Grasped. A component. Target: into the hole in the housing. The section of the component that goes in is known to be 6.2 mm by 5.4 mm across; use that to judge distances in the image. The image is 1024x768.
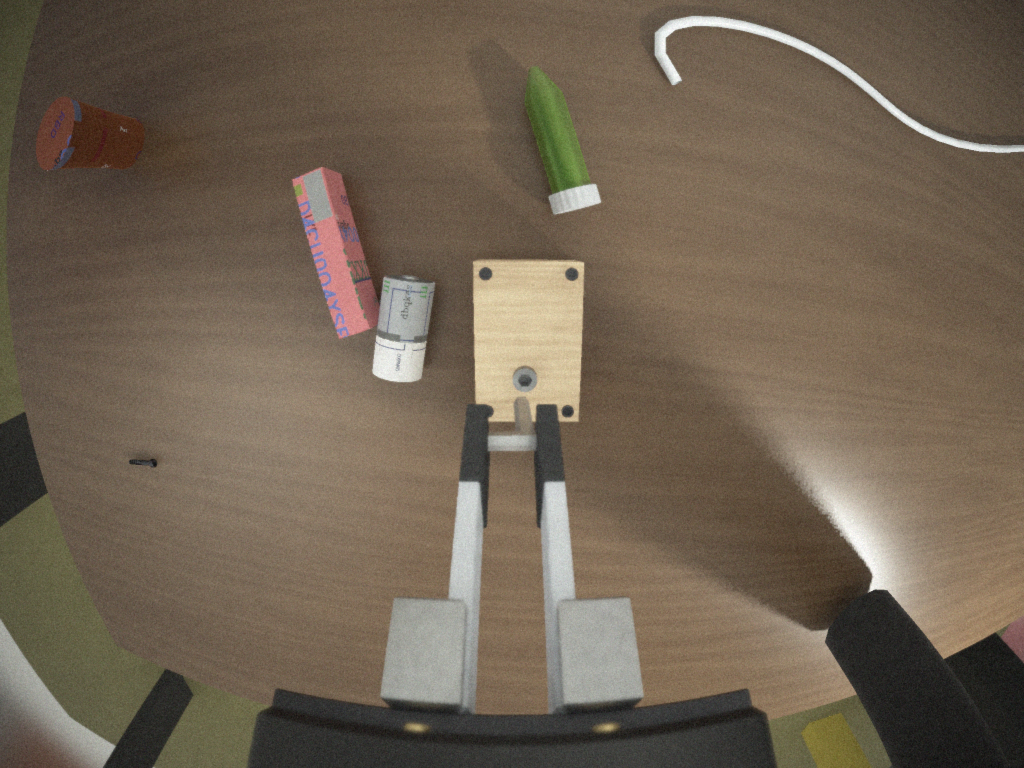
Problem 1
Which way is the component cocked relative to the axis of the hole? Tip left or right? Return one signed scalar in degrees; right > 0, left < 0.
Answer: -1
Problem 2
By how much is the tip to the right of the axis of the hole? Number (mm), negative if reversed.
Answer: -2.3
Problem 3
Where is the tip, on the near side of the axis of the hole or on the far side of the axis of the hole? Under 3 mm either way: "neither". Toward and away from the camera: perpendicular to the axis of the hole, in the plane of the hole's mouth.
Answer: neither
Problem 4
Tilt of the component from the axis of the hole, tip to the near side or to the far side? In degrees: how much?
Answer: 2° to the near side
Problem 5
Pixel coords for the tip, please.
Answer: (521, 402)
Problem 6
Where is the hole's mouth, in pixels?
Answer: (524, 380)
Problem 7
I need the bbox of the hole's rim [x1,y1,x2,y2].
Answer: [518, 374, 531, 386]
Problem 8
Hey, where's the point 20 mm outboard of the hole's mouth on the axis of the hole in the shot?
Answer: (526, 394)
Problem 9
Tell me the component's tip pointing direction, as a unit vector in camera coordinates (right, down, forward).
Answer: [-0.03, -0.32, 0.95]
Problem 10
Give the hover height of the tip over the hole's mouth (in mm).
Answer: 30.9
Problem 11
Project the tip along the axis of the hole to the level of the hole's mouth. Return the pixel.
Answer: (519, 380)
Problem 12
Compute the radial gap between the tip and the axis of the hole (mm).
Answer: 2.3
